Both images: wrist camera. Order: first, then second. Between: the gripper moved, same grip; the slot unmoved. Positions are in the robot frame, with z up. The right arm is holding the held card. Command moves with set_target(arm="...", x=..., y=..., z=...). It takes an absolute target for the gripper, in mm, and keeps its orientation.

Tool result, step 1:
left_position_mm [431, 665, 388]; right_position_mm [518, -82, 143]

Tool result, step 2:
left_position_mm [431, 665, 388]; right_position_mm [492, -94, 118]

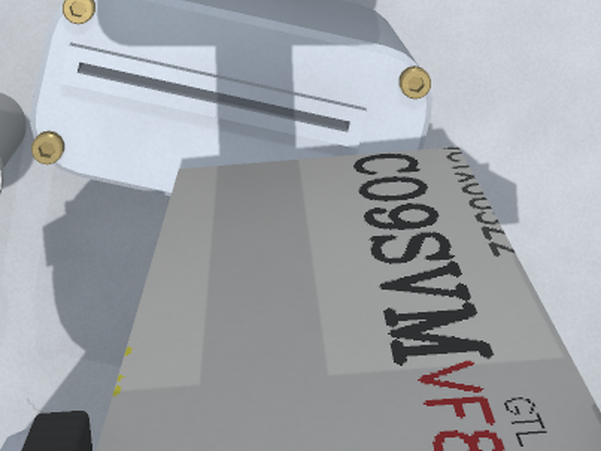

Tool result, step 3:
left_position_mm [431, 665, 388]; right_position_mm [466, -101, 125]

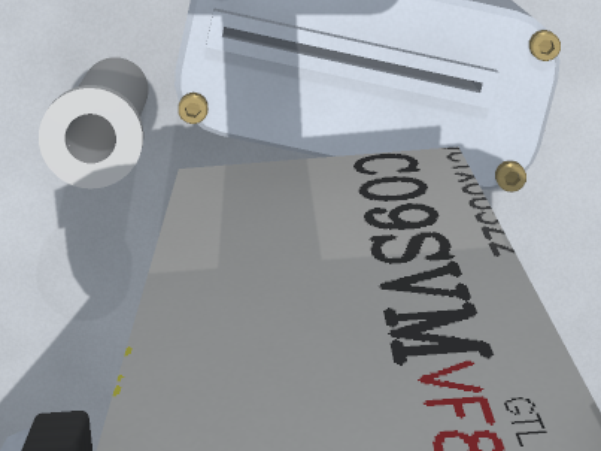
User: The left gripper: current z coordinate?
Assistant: 388
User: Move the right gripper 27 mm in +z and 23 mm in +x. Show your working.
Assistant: Now at [466, -101, 125]
Move by [23, 0, 27]
x: 466 + 23 = 489
y: -101 + 0 = -101
z: 125 + 27 = 152
So: set_target(arm="right", x=489, y=-101, z=152)
